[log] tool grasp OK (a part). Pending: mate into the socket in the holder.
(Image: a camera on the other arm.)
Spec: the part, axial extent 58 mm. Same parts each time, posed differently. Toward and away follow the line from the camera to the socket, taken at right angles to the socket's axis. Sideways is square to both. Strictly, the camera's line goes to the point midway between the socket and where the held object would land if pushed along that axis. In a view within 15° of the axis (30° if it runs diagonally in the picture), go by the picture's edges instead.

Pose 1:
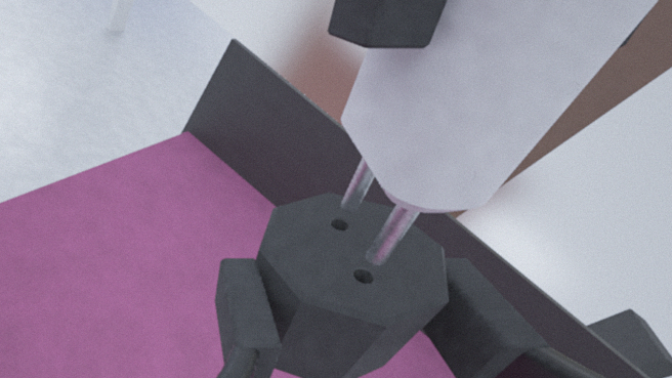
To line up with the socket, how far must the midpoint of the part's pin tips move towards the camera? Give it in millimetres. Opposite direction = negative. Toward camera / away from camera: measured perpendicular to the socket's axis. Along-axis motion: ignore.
0
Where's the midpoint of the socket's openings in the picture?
[351, 248]
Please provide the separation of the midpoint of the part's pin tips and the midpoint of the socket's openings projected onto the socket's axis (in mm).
5 mm

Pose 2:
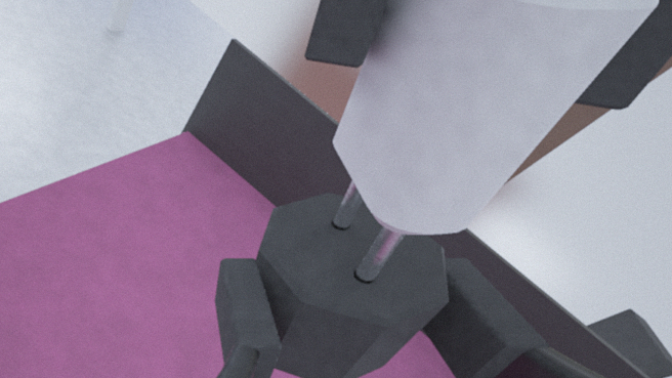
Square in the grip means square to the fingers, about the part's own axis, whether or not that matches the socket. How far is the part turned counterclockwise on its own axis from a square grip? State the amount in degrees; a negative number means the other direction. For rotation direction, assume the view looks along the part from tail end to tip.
27
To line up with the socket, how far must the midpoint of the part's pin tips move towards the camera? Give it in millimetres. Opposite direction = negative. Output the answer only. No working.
0
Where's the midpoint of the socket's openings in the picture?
[351, 248]
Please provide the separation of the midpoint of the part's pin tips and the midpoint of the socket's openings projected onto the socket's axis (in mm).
0 mm

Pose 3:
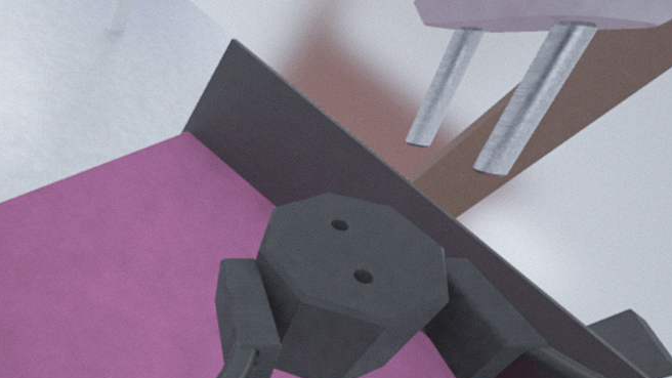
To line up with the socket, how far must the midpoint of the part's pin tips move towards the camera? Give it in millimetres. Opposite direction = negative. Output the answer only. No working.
-7
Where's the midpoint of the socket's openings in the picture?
[351, 248]
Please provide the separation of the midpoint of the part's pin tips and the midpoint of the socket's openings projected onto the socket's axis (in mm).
32 mm
